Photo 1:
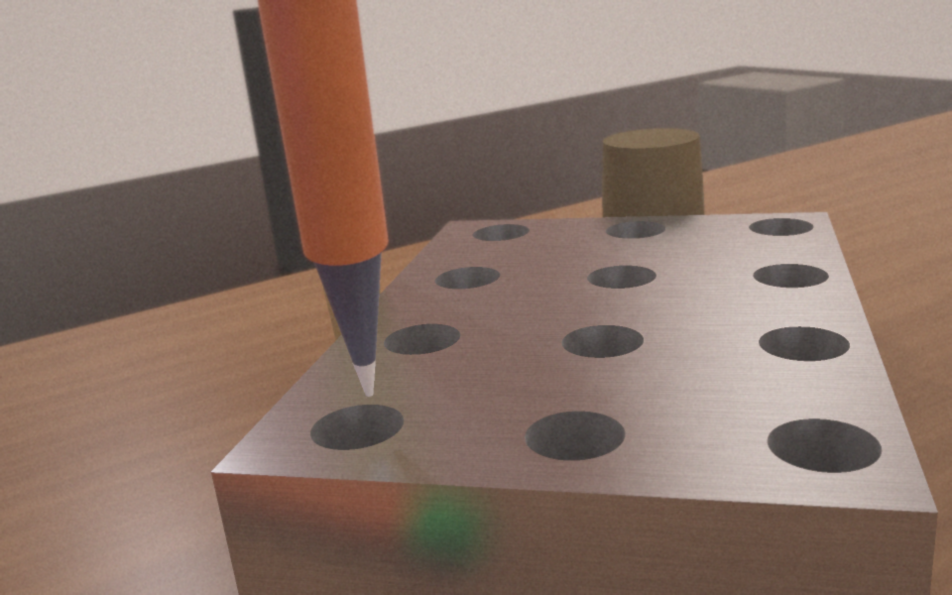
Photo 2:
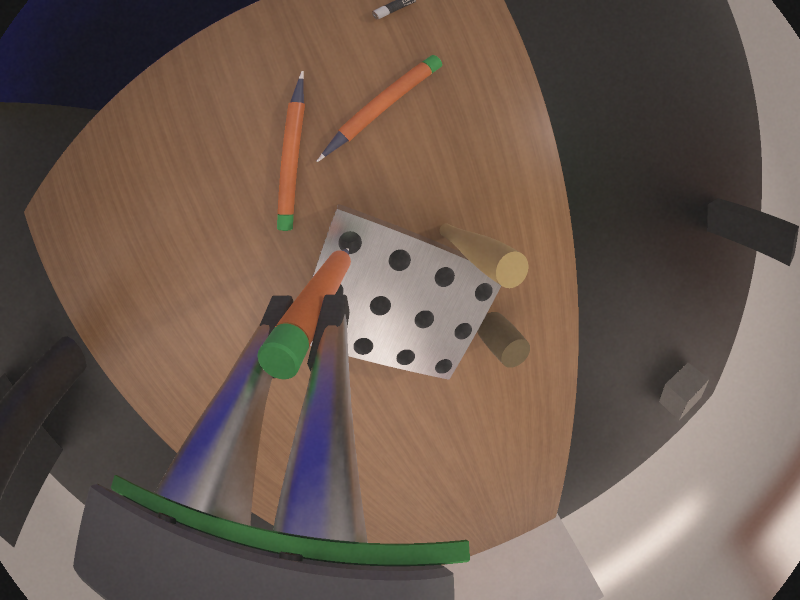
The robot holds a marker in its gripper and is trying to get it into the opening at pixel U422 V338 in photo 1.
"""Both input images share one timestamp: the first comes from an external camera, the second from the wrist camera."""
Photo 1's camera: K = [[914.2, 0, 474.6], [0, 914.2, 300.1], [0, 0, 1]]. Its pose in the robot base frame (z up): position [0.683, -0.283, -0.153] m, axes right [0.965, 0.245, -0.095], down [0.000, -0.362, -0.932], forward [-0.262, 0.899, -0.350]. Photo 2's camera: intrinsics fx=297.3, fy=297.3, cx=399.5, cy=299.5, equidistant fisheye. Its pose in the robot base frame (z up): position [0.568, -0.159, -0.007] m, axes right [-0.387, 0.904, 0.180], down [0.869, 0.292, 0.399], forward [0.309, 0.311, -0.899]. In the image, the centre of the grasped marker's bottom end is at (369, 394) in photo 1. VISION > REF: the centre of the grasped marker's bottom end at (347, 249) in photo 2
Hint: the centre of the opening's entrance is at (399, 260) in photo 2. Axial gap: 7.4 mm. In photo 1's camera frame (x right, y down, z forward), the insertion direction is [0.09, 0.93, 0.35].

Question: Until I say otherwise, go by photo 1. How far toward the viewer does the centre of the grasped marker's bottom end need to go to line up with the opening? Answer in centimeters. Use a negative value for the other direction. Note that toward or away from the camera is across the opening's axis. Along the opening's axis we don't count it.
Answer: -4.18

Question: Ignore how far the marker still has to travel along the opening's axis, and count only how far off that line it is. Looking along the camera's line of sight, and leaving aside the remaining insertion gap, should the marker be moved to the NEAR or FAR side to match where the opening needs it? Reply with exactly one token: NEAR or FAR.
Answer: FAR

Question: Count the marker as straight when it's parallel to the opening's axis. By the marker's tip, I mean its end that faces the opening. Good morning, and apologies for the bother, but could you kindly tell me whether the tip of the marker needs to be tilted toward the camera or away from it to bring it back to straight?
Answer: Toward
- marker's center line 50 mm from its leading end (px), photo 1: (330, 147)
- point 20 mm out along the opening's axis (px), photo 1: (412, 259)
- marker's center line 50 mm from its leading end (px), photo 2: (334, 269)
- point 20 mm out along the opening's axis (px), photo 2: (404, 267)
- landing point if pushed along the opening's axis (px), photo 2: (347, 246)
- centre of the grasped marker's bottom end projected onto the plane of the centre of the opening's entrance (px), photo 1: (374, 428)

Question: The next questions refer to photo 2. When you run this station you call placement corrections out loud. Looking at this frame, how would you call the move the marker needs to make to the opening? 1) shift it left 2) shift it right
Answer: 2

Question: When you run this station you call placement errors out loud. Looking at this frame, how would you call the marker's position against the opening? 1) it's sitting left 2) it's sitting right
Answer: 1
